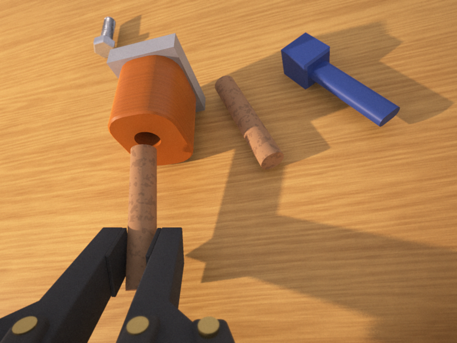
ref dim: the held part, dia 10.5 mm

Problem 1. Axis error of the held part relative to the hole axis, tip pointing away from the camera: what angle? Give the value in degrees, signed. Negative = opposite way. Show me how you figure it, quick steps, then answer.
Tip at (143, 150)
30 mm back along its center line: (142, 221)
If it were straight, that would be at (133, 218)
The difference has a component of 2.9 px farther from the camera
At about 0.95 px/mm, that's 2.9 / 0.95 = 3.1 mm
Its back end leans asin(3.1 / 30) = 6° that way, so its tip points closer to the camera
Final answer: -6
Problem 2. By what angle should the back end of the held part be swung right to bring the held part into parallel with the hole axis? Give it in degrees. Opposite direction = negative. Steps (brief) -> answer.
Tip at (143, 150)
30 mm back along its center line: (142, 221)
If it were straight, that would be at (133, 218)
The difference has a component of 9.5 px right
At about 2.8 px/mm, that's 9.5 / 2.8 = 3.4 mm
Its back end leans asin(3.4 / 30) = 7° that way, so its tip points left
Final answer: -7
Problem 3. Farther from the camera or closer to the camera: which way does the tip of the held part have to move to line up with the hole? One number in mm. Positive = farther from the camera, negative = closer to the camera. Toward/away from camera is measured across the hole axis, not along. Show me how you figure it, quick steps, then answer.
Tip at (143, 150), hole at (147, 139)
Gap along the axis ≈ 4.4 mm
Pushed straight in, it lands at (145, 141)
Its miss has a component of 2.1 px farther from the camera
Scale that way ≈ 1.35 px/mm
Offset = 2.1 / 1.35 = 1.6 mm
Final answer: -1.6
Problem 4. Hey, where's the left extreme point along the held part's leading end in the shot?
(130, 149)
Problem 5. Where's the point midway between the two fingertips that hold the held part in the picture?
(144, 246)
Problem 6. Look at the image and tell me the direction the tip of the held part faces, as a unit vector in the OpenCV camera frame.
[-0.09, -0.92, 0.38]
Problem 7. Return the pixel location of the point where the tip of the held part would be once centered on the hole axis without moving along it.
(146, 148)
